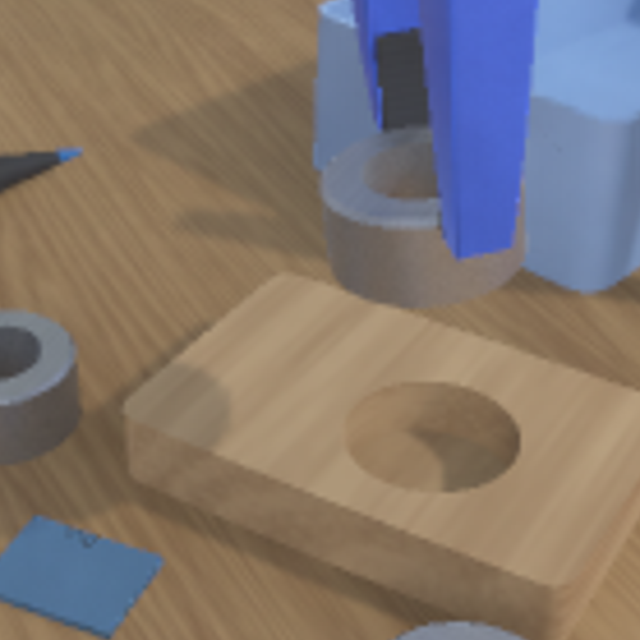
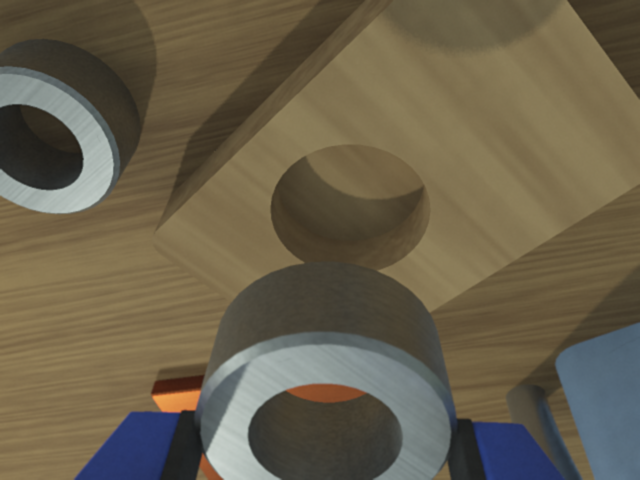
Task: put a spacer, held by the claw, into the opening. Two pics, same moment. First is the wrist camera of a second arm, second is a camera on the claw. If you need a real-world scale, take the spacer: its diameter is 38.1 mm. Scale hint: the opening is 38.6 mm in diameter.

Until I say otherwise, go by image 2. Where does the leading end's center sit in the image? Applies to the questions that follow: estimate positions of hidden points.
[327, 355]
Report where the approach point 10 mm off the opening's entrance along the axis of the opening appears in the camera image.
[349, 240]
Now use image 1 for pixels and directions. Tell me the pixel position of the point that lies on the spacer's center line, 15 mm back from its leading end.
[421, 183]
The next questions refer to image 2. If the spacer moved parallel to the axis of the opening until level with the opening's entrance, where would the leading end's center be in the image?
[334, 196]
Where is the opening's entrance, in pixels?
[349, 214]
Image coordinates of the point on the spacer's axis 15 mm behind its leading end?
[325, 424]
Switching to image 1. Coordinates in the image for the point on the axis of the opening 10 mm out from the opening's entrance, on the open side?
[434, 397]
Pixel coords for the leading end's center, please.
[427, 251]
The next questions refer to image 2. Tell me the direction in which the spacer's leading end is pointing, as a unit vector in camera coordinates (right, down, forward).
[0.03, -0.51, 0.86]
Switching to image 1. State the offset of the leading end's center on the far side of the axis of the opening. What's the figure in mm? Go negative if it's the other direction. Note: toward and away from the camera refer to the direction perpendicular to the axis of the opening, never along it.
-5.4
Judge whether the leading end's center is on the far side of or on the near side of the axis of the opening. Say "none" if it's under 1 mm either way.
near side
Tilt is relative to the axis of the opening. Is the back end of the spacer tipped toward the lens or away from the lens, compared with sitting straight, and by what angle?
Toward the lens, 2°
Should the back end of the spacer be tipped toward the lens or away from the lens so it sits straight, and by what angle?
Away from the lens, 2°
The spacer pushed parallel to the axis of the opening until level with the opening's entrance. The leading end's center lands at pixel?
[413, 448]
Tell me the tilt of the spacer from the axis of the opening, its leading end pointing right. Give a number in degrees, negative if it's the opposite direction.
8
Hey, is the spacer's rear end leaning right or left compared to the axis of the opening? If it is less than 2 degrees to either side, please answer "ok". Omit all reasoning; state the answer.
left
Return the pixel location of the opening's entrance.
[431, 434]
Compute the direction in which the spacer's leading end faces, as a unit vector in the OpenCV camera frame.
[0.02, 0.79, 0.61]
